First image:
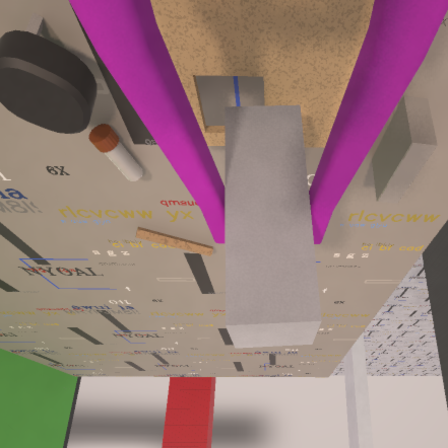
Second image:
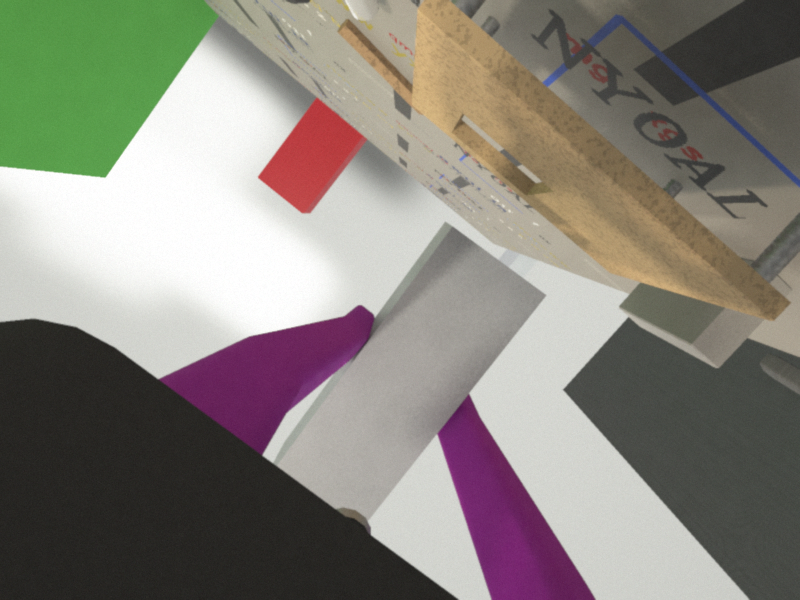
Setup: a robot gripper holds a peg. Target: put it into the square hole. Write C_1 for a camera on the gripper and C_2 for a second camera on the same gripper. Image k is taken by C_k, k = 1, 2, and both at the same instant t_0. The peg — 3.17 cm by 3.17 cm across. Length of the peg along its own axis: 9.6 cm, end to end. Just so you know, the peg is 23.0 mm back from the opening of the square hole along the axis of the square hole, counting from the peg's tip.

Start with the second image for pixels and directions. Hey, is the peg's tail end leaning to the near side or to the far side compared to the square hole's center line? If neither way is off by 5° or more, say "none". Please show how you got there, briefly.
If it were straight, the peg would be seen about 88° from end-on
It's seen about 90° from end-on
Its tail end leans 90 - 88 = 2° to the far side, so its tip points to the near side
Answer: none
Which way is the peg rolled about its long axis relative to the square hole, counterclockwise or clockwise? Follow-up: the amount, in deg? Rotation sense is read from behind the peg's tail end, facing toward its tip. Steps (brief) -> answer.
Across its tip, its midline runs from (448, 223) to (533, 285)
Matched to the square hole, that would run from (448, 223) to (533, 285)
So it's rolled about 0°
Answer: 0°
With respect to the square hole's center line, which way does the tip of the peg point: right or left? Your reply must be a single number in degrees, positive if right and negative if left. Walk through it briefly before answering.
Tip at (491, 254)
50 mm back along its center line: (393, 383)
If it were straight, that would be at (386, 379)
The difference has a component of 8.4 px right
At about 3.21 px/mm, that's 8.4 / 3.21 = 2.6 mm
Its tail end leans asin(2.6 / 50) = 3° that way, so its tip points left
Answer: -3
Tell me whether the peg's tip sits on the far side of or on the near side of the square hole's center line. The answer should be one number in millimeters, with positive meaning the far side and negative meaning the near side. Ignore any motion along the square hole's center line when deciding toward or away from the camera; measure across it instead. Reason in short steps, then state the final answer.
The second image: tip at (491, 254), square hole at (497, 159)
The first image: tip at (263, 135), square hole at (232, 106)
Let g be the gap along the axis, d the offset away from the second image's camera, and s the offset to the right in the second image
s ≈ 16.6 mm
In the second image it looks 22.1 mm out along the axis: 0.98 g + 0.19 d - 0.01 s = 22.1
In the first image it looks 9.5 mm out along the axis: 0.64 g + 0.73 d - 0.23 s = 9.5
Solving: g = 23.1 mm, d = -2.0 mm
Answer: -2.0
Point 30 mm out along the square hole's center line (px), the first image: (228, 153)
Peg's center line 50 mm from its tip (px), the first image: (268, 228)
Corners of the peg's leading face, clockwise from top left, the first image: (224, 106), (300, 105), (296, 159), (233, 160)
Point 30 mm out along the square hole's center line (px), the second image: (433, 237)
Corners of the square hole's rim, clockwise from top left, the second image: (462, 113), (554, 191), (525, 195), (451, 132)
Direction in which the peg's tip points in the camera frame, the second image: [0.58, -0.80, -0.16]
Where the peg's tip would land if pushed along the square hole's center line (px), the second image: (542, 193)
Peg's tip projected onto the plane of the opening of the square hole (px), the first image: (264, 99)
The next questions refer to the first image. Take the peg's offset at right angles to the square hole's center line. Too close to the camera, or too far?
Too close.
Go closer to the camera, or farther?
Farther.
